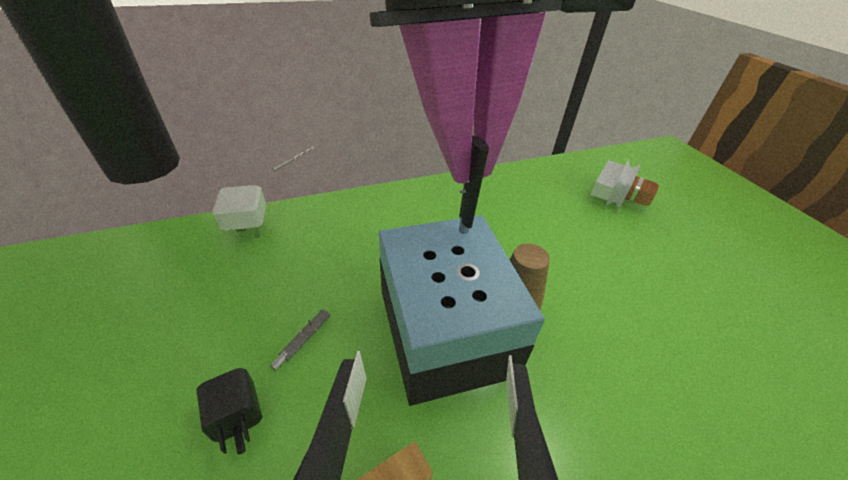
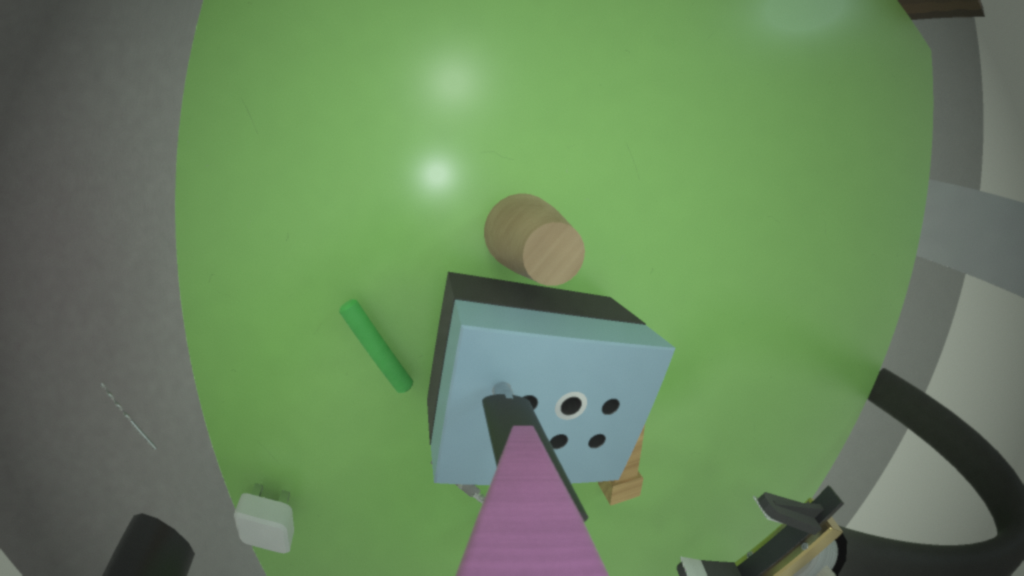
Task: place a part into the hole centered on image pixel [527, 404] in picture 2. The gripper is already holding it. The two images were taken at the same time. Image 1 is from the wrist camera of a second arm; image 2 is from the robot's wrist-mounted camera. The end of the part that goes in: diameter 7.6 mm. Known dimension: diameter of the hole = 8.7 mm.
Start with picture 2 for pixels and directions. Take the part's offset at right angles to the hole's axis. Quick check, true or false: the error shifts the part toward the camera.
True
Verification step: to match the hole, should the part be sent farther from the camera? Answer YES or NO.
YES
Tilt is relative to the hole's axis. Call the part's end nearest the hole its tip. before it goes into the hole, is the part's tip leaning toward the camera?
no
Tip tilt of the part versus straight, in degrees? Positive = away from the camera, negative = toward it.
+3°
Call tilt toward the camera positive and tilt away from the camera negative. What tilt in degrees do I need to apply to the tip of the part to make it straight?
+3°
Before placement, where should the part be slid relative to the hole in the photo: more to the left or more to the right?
It should be slid more to the right.
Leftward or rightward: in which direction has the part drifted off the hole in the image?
Leftward
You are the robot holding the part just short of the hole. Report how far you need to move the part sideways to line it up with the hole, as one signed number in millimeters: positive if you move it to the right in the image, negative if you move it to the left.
+7.3 mm
